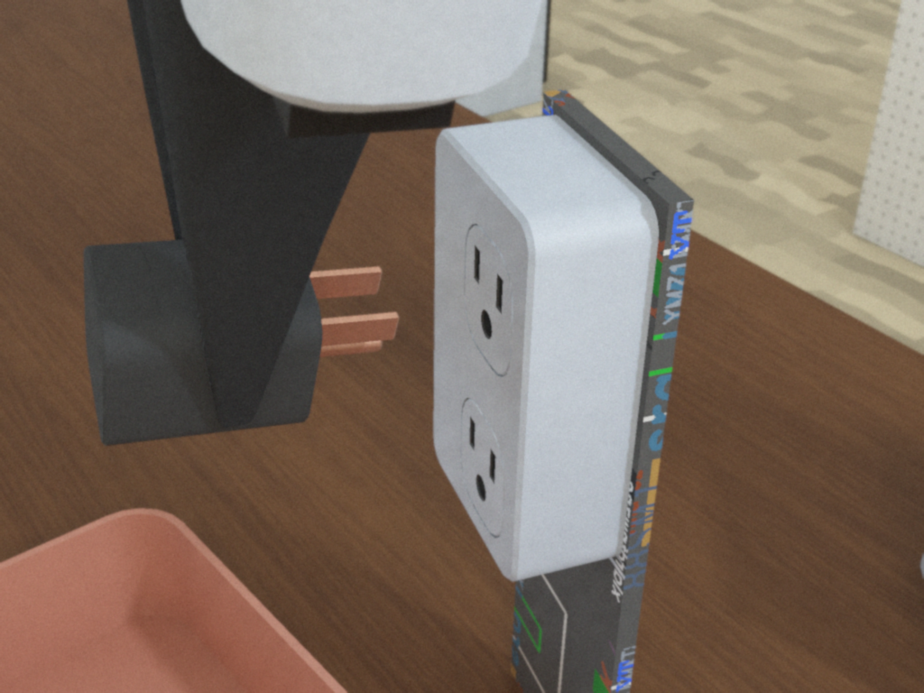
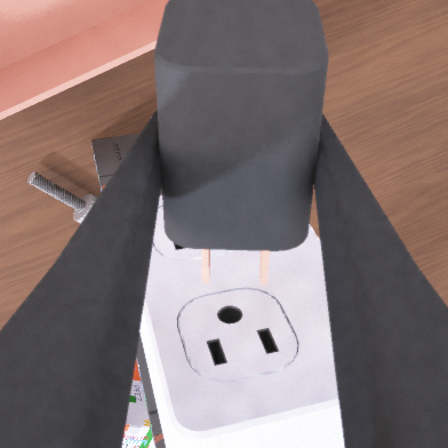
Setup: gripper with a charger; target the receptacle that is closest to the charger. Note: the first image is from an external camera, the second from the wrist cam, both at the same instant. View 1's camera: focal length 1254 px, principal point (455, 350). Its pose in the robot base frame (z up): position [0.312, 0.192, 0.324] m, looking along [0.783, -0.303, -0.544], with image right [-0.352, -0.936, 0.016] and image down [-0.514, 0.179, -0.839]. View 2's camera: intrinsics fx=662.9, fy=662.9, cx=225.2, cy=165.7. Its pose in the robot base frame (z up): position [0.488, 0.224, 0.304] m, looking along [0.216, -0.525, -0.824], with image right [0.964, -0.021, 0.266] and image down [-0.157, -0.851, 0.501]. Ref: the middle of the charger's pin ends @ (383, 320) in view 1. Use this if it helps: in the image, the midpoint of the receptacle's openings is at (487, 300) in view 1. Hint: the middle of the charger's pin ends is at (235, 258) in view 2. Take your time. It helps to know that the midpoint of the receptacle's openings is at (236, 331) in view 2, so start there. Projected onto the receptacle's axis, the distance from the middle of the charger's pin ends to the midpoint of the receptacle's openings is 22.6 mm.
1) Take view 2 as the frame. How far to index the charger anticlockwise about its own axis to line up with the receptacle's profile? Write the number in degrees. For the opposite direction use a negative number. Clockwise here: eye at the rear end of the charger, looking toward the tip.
17
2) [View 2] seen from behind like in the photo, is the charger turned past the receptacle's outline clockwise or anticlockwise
clockwise
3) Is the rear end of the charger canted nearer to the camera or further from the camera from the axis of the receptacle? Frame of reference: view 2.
Nearer
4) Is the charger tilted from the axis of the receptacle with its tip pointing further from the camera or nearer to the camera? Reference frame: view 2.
Further
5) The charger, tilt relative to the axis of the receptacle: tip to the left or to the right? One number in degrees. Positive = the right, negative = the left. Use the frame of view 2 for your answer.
-1
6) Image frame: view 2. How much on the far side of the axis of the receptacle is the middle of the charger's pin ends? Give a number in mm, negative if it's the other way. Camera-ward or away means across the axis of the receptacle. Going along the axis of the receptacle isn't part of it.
0
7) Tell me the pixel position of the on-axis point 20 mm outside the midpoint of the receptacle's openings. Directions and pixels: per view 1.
(395, 316)
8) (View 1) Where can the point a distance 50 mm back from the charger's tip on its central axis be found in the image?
(132, 343)
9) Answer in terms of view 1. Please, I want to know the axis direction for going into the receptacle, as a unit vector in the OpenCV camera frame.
[0.94, -0.17, 0.30]
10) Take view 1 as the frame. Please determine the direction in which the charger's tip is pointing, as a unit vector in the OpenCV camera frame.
[0.93, -0.10, 0.34]
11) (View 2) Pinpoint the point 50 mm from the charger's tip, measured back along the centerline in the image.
(240, 61)
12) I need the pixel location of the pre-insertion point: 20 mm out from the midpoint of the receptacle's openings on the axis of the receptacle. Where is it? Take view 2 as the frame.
(236, 268)
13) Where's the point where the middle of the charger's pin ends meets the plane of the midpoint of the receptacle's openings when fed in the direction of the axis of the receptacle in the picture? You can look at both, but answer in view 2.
(235, 330)
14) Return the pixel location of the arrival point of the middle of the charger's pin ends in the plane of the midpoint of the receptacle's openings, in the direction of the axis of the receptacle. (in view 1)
(487, 301)
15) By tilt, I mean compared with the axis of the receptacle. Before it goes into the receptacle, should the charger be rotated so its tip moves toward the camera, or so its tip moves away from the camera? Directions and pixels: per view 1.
It should be rotated so its tip moves toward the camera.
